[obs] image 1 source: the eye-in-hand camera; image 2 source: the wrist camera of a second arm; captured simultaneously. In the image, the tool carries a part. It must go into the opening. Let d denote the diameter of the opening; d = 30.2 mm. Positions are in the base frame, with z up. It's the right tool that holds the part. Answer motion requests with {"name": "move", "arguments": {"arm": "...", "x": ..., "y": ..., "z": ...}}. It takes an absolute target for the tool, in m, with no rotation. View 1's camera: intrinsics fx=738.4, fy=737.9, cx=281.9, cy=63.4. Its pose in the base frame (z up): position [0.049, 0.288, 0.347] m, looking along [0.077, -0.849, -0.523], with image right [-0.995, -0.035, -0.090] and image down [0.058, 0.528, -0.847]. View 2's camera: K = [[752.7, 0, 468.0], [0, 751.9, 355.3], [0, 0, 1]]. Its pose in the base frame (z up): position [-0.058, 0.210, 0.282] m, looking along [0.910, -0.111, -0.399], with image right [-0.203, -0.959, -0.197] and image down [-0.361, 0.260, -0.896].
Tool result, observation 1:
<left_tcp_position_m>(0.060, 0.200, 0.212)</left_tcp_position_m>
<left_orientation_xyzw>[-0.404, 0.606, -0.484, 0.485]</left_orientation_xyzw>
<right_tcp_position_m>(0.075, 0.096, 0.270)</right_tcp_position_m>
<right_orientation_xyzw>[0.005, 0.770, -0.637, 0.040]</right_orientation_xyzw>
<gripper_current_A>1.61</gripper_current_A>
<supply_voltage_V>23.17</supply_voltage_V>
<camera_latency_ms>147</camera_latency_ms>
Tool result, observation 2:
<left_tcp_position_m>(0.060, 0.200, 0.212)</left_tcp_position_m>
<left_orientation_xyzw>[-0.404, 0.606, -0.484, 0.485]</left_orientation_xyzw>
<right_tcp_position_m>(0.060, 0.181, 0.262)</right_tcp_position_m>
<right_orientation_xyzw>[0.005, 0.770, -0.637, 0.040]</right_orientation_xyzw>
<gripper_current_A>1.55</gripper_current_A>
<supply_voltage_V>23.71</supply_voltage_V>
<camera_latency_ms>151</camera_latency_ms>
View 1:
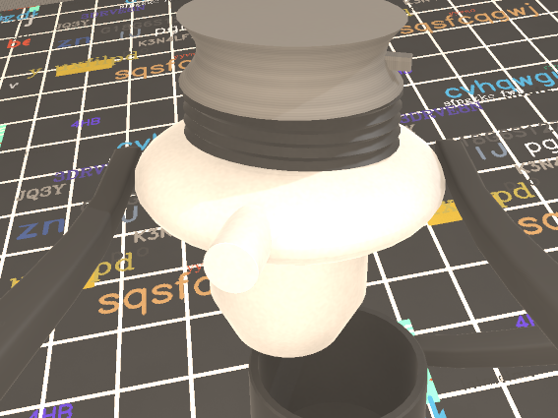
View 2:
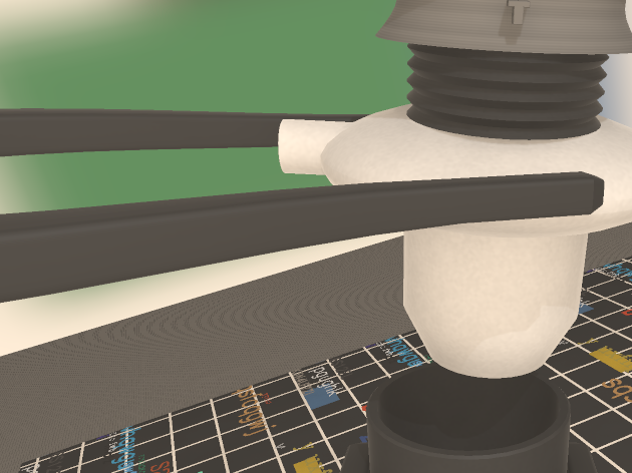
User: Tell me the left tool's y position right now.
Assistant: 0.200 m
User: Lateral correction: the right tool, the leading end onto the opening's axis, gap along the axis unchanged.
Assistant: {"name": "move", "arguments": {"arm": "right", "x": 0.050, "y": 0.186, "z": 0.262}}
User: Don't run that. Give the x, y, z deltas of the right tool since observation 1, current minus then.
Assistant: (-0.015, 0.085, -0.008)
